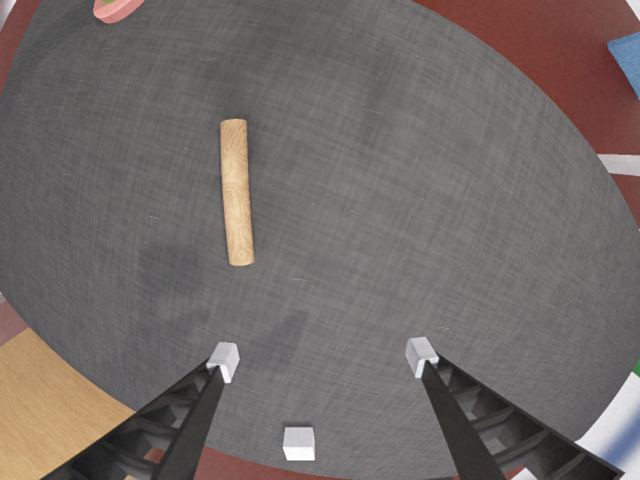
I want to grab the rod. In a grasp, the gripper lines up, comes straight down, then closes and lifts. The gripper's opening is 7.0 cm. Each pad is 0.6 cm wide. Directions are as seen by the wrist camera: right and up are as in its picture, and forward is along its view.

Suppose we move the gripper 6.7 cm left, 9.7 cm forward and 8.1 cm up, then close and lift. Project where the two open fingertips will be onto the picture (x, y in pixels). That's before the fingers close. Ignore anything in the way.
(197, 198) and (279, 193)

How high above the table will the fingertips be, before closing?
1.0 cm

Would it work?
Yes.

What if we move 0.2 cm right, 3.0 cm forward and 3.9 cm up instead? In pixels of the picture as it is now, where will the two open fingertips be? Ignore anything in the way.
(256, 255) and (395, 252)

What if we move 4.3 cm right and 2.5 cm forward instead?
(337, 333) and (463, 321)

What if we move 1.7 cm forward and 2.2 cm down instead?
(252, 376) and (391, 373)

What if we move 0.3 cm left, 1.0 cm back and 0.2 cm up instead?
(222, 355) and (406, 352)
